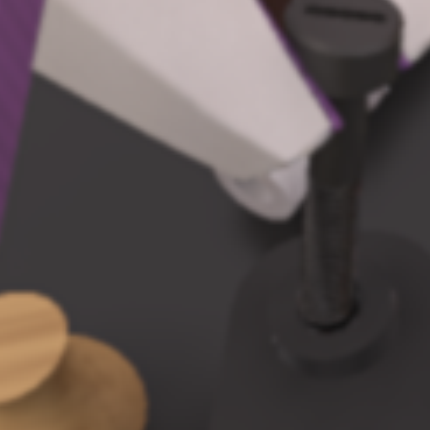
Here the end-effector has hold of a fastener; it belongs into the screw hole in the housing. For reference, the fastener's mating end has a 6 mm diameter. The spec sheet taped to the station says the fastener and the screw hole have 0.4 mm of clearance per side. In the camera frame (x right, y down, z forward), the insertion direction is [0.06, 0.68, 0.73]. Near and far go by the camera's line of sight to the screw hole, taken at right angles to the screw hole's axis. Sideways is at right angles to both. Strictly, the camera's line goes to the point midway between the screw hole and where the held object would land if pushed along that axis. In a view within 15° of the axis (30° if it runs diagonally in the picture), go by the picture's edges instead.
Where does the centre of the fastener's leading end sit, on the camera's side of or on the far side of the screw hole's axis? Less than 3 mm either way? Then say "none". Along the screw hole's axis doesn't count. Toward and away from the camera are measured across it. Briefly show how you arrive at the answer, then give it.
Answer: Tip at [325, 305], screw hole at [330, 303]
Gap along the axis ≈ 2.8 mm
Pushed straight in, it lands at [329, 318]
Its miss has a component of 13.3 px towards the camera
Scale that way ≈ 7.17 px/mm
Offset = 13.3 / 7.17 = 1.9 mm
Final answer: none
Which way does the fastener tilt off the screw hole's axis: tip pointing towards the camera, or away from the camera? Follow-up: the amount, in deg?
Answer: towards, 4°
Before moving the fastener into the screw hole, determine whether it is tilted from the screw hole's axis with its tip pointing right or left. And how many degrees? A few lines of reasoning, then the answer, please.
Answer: Tip at [325, 305]
30 mm back along its center line: [339, 106]
If it were straight, that would be at [270, 137]
The difference has a component of 75.7 px right
At about 10.21 px/mm, that's 75.7 / 10.21 = 7.4 mm
Its tail end leans asin(7.4 / 30) = 14° that way, so its tip points left
Final answer: left, 14°
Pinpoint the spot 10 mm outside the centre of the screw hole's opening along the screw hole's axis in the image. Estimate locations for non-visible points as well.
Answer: [314, 254]
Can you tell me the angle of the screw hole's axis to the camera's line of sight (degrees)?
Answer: 35°
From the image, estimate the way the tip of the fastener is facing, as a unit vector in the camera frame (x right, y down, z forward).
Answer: [-0.15, 0.78, 0.61]
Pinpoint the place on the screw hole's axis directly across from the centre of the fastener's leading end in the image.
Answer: [326, 290]
